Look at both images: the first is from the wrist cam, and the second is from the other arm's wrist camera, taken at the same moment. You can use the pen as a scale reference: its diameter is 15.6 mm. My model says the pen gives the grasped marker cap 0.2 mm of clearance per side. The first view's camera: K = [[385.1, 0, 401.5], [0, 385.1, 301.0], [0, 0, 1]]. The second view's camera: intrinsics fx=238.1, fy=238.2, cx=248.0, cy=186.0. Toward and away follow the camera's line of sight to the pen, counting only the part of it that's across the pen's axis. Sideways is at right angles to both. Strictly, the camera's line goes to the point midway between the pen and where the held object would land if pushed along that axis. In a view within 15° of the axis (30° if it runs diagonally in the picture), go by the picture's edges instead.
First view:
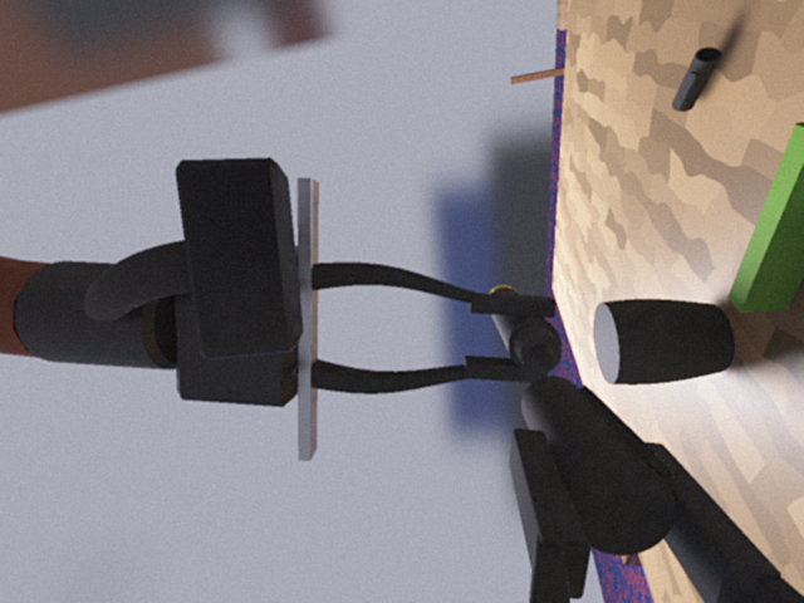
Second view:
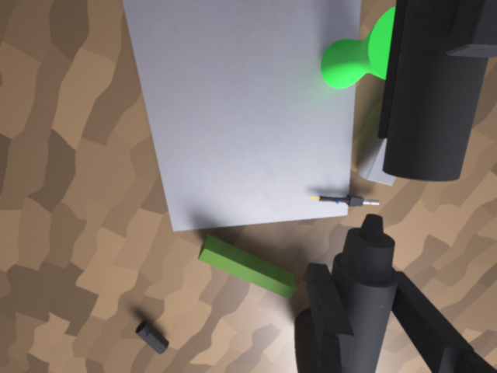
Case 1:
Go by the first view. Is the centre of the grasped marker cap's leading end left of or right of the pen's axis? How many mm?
1 mm left
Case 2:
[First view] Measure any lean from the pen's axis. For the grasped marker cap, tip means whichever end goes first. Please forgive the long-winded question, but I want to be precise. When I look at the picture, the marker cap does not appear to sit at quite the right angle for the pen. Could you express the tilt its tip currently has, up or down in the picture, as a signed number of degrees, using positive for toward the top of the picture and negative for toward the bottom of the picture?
-2°
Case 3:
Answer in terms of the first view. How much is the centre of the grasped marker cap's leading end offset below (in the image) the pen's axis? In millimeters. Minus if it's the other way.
10
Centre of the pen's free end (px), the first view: (545, 360)
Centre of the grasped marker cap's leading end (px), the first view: (552, 405)
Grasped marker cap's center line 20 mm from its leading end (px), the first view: (572, 435)
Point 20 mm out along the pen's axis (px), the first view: (561, 382)
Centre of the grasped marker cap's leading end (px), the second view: (417, 173)
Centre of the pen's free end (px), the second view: (374, 216)
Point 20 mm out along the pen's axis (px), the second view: (387, 153)
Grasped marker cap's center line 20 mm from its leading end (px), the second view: (431, 101)
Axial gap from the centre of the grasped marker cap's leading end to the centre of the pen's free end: 14 mm
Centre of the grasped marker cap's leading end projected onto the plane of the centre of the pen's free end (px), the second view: (406, 219)
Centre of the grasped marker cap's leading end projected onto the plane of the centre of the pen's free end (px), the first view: (541, 386)
